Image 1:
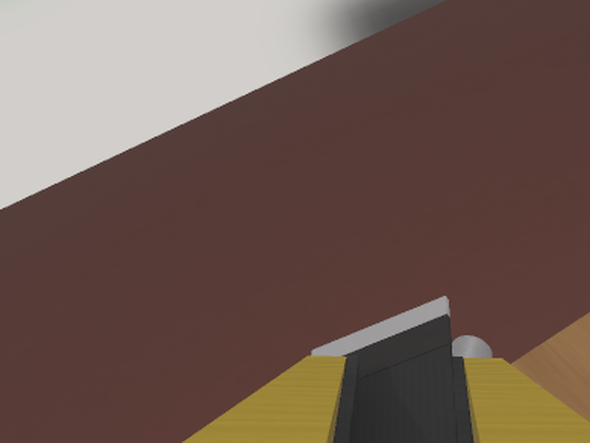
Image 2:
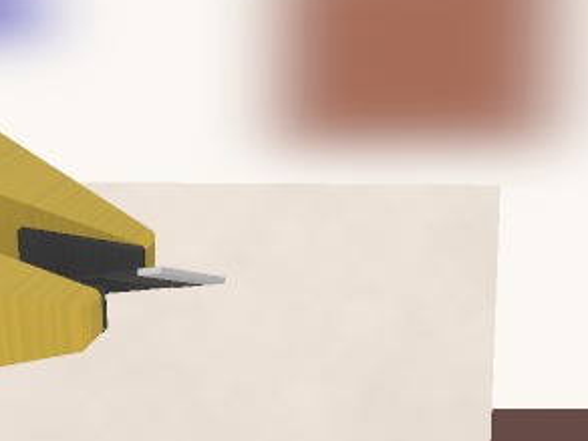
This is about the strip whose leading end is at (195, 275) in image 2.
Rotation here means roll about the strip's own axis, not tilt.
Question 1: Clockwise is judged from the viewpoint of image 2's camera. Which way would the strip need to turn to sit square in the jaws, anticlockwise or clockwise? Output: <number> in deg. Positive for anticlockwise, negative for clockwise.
29.0
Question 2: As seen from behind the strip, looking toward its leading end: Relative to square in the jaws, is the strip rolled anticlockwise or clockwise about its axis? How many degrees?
anticlockwise, 29.0 degrees
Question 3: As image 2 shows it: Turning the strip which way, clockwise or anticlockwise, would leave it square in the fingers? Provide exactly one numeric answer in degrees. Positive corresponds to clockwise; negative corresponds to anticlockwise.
-29.0
